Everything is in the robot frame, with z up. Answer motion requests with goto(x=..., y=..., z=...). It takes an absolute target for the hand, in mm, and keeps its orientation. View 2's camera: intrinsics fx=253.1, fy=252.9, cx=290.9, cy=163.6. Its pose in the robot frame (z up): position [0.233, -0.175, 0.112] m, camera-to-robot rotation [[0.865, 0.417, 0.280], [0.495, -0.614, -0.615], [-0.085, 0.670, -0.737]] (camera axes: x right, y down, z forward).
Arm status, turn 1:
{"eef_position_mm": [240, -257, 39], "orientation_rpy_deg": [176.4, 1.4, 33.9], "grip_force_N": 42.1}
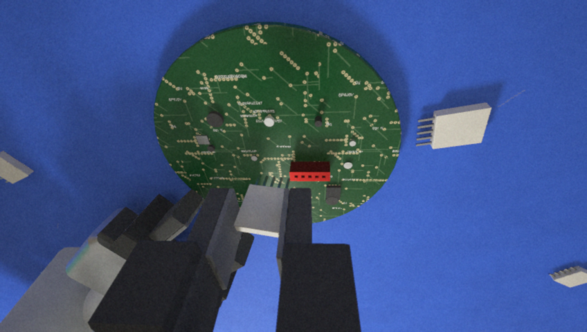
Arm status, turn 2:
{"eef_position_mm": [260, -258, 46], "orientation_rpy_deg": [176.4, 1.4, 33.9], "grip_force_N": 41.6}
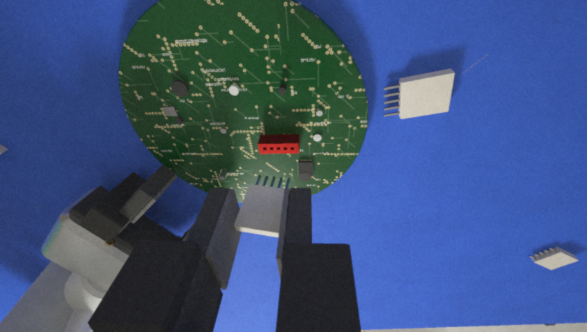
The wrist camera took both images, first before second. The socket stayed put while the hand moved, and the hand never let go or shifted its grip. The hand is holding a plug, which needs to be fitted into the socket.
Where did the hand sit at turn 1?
[240, -257, 39]
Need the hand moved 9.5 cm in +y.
goto(x=260, y=-163, z=46)
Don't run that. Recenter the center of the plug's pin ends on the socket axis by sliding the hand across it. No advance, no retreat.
goto(x=258, y=-255, z=46)
